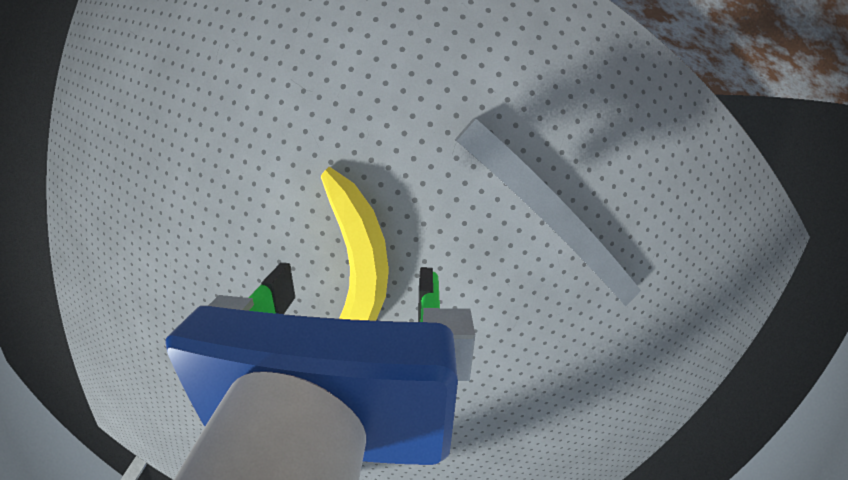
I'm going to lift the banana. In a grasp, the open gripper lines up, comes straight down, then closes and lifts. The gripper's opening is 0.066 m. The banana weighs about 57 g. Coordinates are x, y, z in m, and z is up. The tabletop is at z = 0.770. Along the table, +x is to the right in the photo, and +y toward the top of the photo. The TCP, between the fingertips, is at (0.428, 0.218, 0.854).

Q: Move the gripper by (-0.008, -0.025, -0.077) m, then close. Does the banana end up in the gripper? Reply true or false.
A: true

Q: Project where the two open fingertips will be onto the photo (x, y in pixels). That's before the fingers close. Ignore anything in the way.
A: (325, 263) and (412, 266)

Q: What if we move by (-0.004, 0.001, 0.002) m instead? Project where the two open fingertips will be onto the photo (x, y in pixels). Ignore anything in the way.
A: (283, 280) and (410, 285)

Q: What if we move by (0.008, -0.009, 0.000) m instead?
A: (310, 297) and (435, 302)

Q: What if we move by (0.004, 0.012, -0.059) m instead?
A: (328, 225) and (428, 226)

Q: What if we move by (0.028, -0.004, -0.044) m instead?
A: (360, 256) and (466, 258)

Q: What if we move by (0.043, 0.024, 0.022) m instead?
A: (361, 255) and (521, 258)

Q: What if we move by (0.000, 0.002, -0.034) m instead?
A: (312, 252) and (421, 255)

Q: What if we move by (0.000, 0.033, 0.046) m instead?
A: (237, 254) and (415, 260)

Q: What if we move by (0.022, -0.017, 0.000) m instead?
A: (335, 310) and (461, 314)
